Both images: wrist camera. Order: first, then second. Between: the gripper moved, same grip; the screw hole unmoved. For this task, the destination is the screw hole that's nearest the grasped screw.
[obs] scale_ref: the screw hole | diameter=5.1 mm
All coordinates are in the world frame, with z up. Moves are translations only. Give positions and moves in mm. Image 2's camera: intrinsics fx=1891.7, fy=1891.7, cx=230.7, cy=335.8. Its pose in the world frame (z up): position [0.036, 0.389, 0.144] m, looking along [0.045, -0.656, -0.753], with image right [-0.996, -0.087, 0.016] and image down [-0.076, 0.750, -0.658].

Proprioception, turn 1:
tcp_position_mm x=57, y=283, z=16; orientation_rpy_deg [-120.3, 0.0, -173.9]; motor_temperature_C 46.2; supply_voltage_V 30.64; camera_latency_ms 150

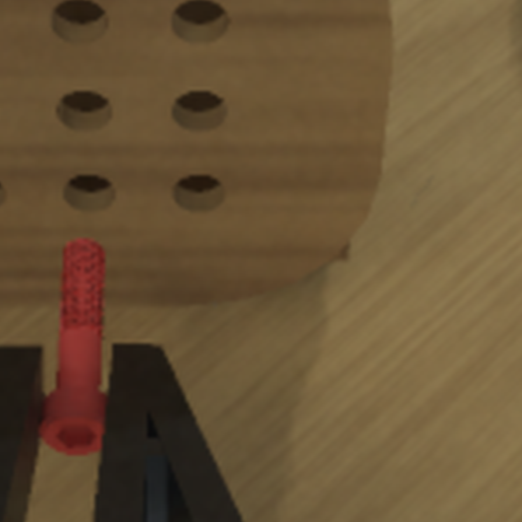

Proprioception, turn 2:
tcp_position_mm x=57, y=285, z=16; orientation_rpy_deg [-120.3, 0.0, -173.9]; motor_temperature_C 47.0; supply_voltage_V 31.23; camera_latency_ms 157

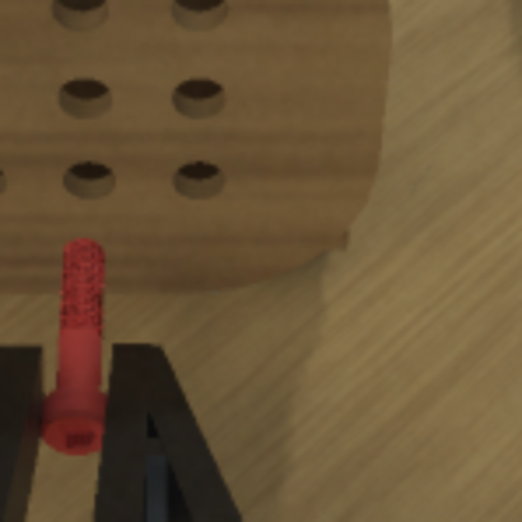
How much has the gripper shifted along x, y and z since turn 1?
x=0, y=2, z=0
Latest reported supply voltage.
31.23 V
